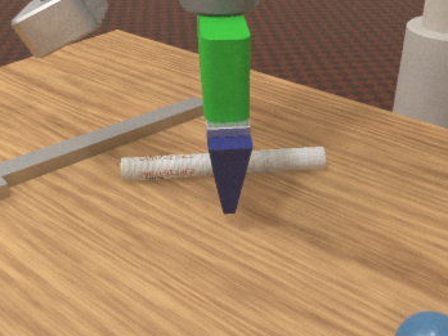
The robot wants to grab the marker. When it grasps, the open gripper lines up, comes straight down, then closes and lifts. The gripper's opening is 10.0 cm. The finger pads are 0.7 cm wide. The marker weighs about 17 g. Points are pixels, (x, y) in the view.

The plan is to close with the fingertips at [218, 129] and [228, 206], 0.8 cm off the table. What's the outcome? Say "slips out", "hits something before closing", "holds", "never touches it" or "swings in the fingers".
holds
